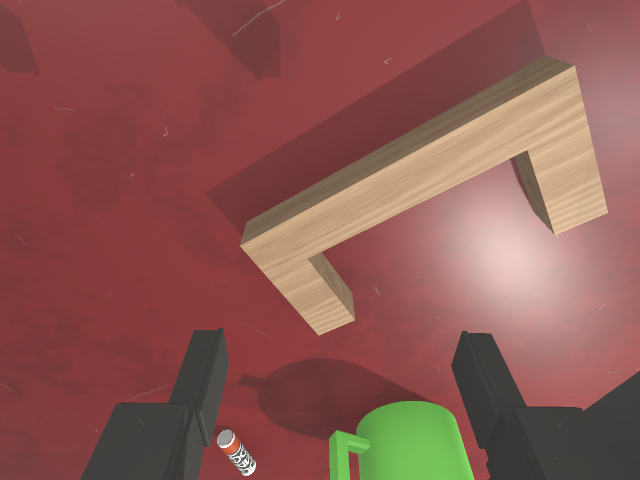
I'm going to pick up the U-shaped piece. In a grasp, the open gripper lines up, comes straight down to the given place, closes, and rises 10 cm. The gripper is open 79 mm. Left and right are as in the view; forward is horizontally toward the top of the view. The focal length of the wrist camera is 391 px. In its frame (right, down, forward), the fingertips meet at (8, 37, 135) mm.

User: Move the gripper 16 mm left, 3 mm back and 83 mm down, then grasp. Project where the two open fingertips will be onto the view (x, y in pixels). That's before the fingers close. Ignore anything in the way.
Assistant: (228, 226) and (379, 228)

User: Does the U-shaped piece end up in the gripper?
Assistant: Yes.
